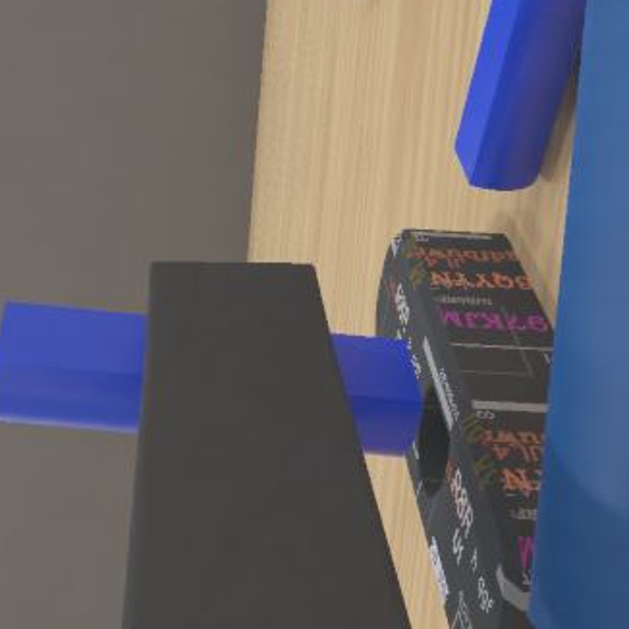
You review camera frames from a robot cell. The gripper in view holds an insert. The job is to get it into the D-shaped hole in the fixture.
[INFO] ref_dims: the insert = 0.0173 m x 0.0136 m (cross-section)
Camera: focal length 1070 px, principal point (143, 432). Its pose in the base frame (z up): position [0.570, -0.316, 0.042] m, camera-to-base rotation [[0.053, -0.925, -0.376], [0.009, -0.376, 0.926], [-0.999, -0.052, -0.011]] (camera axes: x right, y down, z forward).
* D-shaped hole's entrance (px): (432, 438)
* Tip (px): (405, 397)
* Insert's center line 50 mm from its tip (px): (55, 363)
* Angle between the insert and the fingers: 90.2°
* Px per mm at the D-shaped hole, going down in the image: 6.1
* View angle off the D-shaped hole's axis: 74.3°
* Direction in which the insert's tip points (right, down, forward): [0.99, 0.09, 0.04]
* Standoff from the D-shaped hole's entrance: 10.9 mm
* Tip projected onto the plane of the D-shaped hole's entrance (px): (481, 401)
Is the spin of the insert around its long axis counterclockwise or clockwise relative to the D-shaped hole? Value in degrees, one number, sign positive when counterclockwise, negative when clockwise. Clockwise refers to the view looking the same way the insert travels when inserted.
-1.7
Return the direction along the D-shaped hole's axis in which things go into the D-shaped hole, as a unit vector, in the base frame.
[0.00, 0.00, -1.00]
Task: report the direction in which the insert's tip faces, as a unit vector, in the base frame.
[-0.05, 0.01, -1.00]
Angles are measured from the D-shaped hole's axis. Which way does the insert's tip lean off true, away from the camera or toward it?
Away
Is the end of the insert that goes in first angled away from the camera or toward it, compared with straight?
away
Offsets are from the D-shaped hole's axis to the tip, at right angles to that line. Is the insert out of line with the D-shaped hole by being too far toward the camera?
Yes
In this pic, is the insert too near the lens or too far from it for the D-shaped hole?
Too near
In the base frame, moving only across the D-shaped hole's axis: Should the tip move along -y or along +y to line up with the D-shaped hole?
+y
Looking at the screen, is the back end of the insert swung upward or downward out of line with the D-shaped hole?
upward
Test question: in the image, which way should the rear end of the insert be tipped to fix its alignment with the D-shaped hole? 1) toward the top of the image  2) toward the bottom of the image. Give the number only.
2
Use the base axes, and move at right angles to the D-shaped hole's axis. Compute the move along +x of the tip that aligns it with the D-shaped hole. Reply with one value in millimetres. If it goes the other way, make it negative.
-14.0
